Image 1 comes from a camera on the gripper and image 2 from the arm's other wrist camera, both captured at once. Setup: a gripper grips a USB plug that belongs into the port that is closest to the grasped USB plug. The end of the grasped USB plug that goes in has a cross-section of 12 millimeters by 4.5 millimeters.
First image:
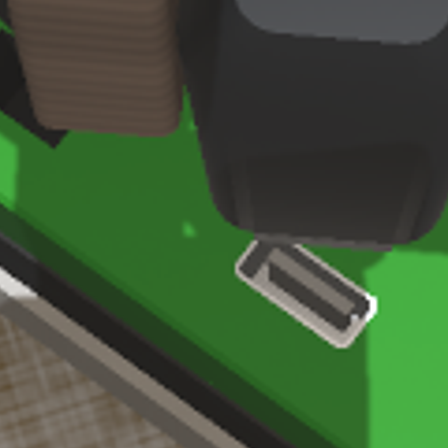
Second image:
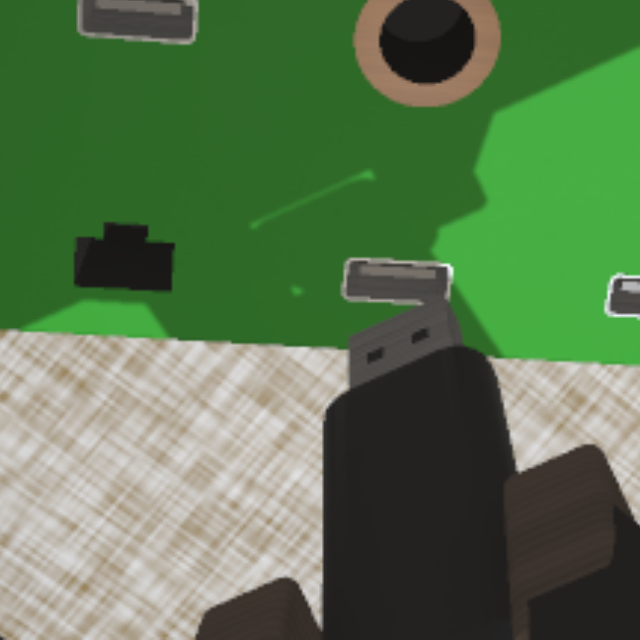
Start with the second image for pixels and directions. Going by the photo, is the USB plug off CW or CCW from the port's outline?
It's off 31° CCW.
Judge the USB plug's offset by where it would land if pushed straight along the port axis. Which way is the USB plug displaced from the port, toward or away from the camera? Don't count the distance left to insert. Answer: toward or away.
toward
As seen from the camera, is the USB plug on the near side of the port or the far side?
near
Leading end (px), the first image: [324, 222]
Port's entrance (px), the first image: [305, 287]
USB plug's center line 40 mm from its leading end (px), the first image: [338, 66]
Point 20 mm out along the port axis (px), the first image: [307, 241]
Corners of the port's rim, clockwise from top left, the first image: [268, 228], [374, 304], [343, 346], [236, 270]
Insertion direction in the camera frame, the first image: [-0.02, 0.15, 0.99]
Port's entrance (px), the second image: [397, 281]
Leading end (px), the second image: [403, 329]
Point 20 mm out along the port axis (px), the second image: [407, 384]
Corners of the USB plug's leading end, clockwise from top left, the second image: [346, 336], [443, 292], [460, 323], [364, 366]
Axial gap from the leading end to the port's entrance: 14.8 mm
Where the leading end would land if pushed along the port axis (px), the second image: [396, 258]
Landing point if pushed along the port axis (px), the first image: [321, 258]
